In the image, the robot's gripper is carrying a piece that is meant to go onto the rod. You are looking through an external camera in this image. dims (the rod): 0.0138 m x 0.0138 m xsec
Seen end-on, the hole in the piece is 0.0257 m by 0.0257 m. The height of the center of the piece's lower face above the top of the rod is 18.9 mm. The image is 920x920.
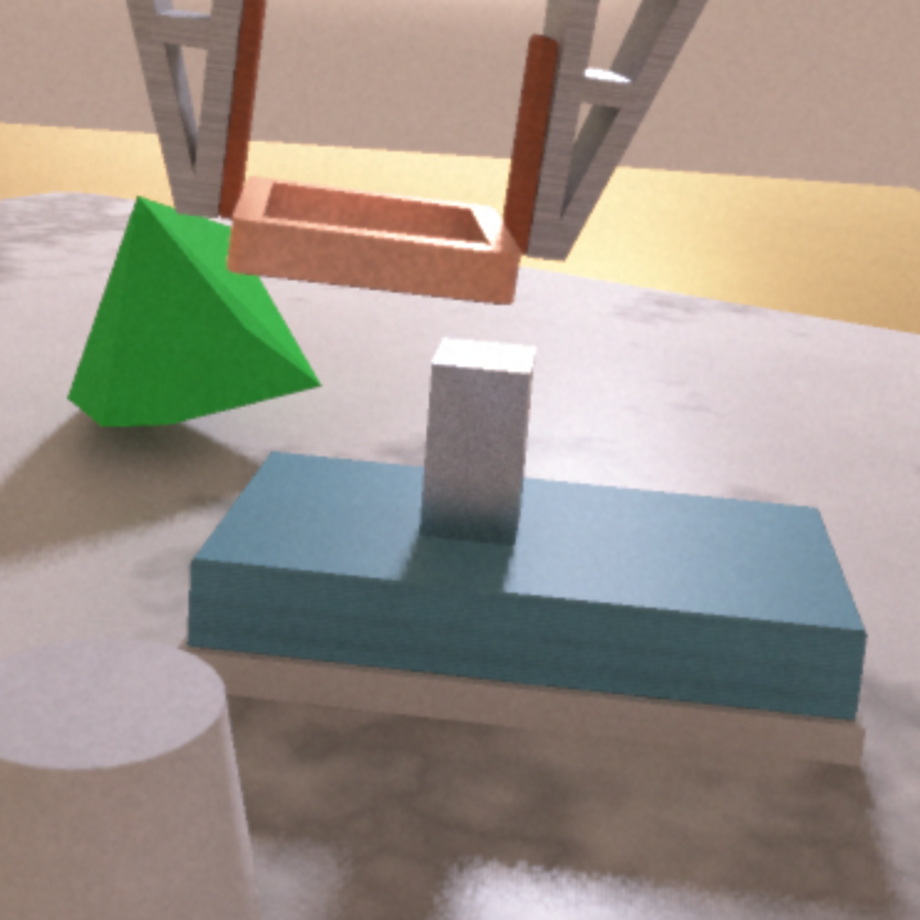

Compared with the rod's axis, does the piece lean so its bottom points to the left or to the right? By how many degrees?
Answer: 4° left
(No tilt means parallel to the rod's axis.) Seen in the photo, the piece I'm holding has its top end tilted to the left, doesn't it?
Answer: No
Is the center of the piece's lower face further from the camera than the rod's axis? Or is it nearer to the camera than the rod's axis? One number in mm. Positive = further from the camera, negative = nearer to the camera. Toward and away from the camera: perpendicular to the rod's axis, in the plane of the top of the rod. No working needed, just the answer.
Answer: -30.6
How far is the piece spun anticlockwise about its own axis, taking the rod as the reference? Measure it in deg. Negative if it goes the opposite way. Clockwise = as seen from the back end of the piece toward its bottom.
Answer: 11
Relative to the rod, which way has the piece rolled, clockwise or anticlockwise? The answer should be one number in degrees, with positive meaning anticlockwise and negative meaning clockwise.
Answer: 11
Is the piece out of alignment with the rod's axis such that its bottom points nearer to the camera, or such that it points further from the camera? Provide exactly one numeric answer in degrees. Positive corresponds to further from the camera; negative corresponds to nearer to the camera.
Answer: 0
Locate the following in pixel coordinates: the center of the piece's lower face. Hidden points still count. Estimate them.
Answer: (369, 260)
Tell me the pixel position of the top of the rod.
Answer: (485, 354)
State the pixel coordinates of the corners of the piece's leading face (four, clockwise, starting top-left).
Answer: (243, 220), (486, 251), (515, 307), (224, 272)
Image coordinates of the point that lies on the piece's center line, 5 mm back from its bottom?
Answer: (374, 220)
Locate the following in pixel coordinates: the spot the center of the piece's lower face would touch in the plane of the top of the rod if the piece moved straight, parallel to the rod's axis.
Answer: (358, 410)
